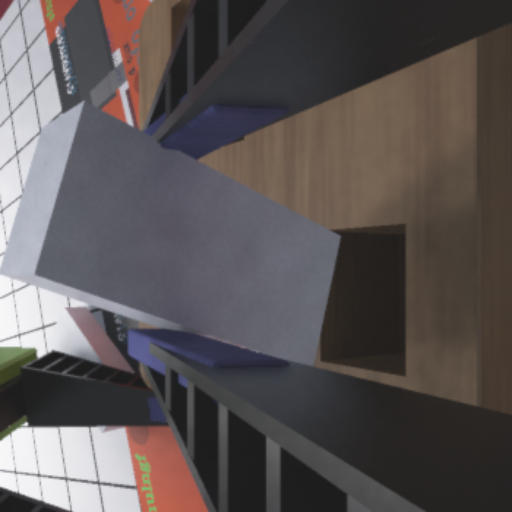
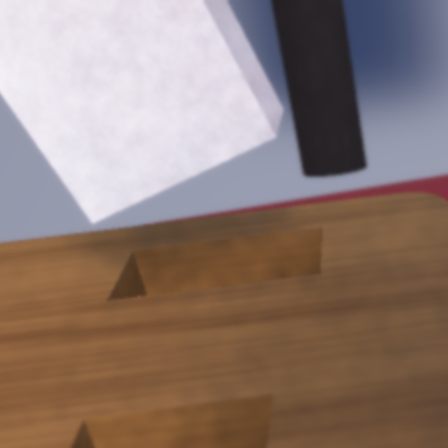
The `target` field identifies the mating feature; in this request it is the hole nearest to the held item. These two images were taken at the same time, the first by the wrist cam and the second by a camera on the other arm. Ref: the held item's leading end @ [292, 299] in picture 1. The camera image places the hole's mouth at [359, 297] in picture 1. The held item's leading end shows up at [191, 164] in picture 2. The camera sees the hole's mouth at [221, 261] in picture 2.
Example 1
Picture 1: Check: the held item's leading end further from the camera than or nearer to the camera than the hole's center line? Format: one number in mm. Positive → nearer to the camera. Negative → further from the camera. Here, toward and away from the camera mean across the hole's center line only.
-4
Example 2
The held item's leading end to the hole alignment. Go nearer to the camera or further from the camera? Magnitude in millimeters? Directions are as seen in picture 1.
4 mm nearer
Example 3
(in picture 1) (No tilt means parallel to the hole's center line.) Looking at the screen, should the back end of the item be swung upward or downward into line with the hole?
downward
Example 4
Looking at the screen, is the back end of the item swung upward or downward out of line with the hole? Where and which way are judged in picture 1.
upward
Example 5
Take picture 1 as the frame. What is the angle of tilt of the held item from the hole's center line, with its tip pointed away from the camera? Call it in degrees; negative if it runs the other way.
2
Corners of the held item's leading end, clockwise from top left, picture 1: [275, 240], [340, 236], [312, 370], [249, 357]
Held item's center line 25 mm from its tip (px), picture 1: [212, 266]
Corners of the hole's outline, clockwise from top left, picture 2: [132, 250], [322, 227], [320, 273], [106, 301]
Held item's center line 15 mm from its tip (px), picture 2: [131, 65]
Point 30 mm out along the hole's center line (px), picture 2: [169, 67]
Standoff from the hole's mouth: 17 mm
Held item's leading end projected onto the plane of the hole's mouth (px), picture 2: [220, 271]
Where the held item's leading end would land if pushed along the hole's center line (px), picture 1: [343, 298]
